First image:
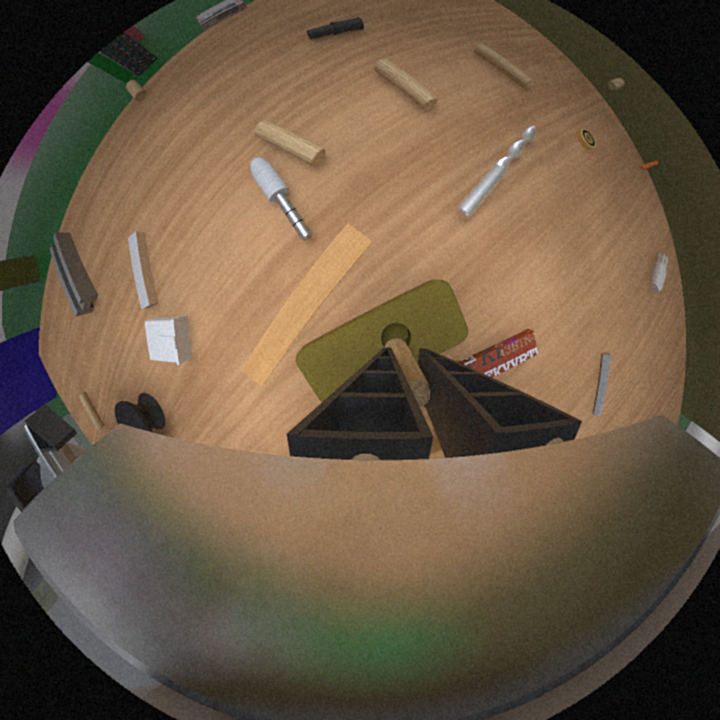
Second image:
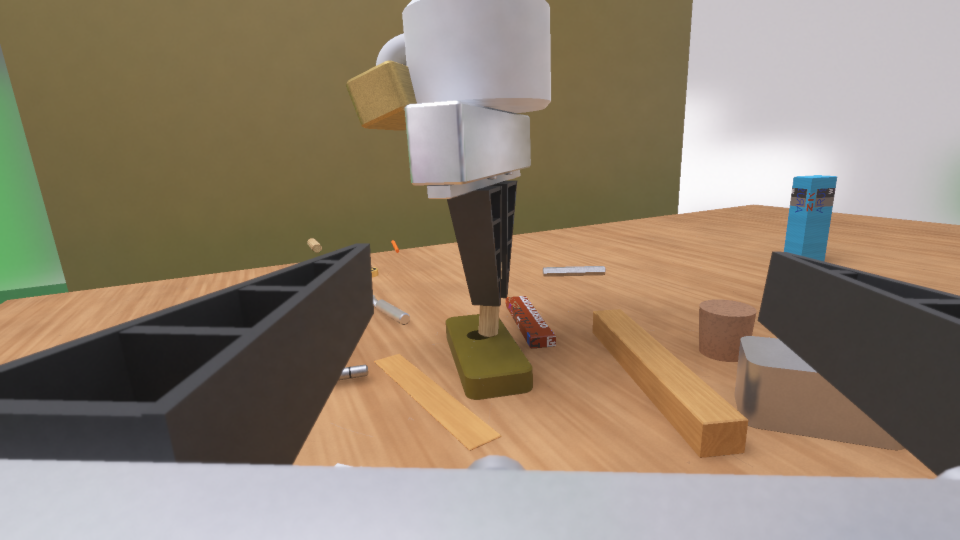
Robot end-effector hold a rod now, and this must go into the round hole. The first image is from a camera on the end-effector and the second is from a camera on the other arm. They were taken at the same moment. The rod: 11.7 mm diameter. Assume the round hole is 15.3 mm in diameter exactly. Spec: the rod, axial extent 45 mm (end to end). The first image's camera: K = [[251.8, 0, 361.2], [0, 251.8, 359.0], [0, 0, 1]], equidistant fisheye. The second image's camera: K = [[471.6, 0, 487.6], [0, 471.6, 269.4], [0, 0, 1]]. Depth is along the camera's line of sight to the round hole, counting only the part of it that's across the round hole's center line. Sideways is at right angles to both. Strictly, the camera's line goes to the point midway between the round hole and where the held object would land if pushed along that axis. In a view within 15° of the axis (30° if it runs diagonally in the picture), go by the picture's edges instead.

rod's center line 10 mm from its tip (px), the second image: (489, 317)
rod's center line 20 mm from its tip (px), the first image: (402, 366)
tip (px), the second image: (488, 333)
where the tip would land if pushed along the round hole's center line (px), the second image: (488, 335)
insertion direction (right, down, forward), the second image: [0.03, 0.97, 0.26]
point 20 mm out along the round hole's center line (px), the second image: (477, 303)
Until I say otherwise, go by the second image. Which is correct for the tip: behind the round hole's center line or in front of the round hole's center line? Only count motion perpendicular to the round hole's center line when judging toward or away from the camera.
in front
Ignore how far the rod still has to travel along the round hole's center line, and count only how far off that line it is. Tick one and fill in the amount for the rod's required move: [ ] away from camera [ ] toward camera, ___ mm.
Away from camera, 1.9 mm
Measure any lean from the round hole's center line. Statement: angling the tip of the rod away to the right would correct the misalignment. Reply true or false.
true
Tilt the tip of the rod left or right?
Right
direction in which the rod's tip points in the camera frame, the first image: [-0.03, -0.39, 0.92]
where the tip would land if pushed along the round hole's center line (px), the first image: (395, 348)
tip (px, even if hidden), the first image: (395, 349)
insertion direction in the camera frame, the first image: [0.01, -0.32, 0.95]
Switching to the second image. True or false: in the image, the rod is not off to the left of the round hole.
True
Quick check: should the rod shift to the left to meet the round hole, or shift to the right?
It should shift to the left.
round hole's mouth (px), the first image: (396, 337)
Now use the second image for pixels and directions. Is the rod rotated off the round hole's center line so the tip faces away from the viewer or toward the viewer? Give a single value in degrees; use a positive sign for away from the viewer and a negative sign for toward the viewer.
-1
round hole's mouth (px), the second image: (479, 334)
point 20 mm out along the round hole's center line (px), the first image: (401, 348)
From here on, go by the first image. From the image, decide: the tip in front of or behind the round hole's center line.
behind
